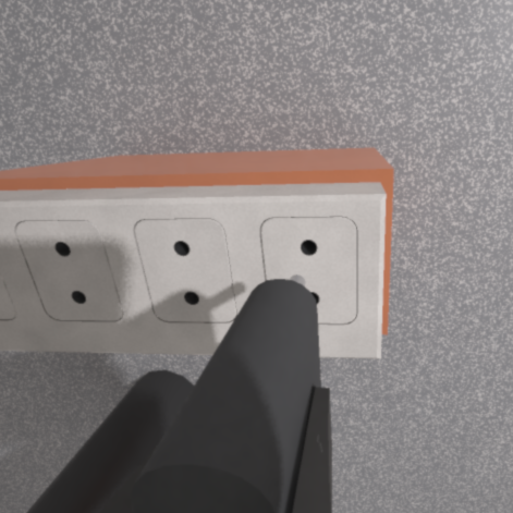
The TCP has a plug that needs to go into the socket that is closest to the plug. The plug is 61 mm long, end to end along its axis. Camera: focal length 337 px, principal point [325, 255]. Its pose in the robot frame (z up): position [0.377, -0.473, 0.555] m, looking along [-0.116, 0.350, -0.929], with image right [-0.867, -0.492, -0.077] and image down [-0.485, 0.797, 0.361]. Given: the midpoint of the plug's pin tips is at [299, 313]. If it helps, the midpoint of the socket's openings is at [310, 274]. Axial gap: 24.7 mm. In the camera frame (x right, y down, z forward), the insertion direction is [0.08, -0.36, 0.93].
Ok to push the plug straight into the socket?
Yes. It's lined up and straight, so push it straight in.
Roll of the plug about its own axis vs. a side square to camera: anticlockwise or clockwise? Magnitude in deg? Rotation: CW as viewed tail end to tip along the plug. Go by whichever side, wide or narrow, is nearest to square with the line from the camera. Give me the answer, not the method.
anticlockwise, 17°
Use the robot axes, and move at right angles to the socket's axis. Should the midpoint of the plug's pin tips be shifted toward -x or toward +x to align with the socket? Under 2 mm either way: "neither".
neither
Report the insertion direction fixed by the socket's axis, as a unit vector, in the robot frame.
[0.00, 0.00, -1.00]
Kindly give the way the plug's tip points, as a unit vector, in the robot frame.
[0.00, 0.00, -1.00]
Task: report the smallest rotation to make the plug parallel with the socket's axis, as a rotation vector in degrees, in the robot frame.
[0, 0, 0]
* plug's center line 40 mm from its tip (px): [262, 442]
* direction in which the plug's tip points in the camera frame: [0.08, -0.36, 0.93]
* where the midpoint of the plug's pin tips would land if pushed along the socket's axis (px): [310, 275]
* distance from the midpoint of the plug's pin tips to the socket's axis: 0 mm
